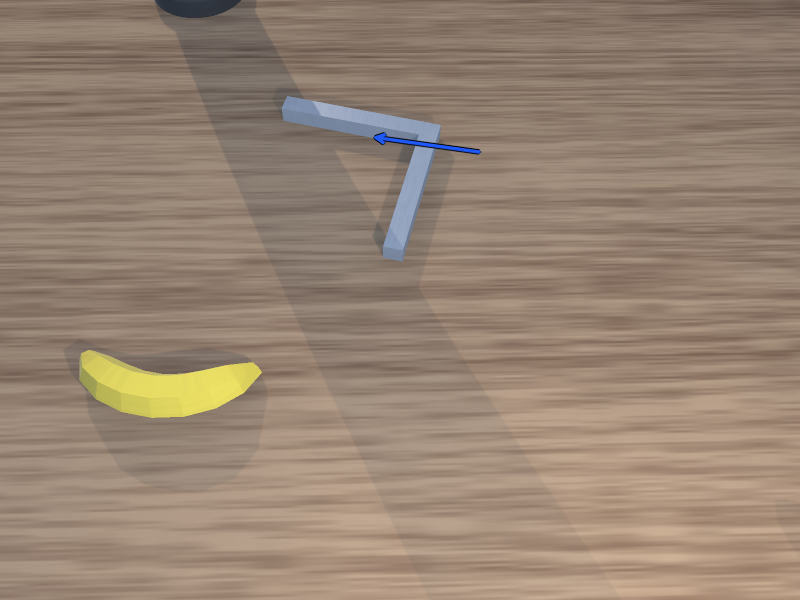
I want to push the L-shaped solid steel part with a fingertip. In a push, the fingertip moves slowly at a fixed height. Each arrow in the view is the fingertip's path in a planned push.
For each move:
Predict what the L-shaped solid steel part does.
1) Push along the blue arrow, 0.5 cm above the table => It slides, and turns counterclockwise by about 30° (seen from above).
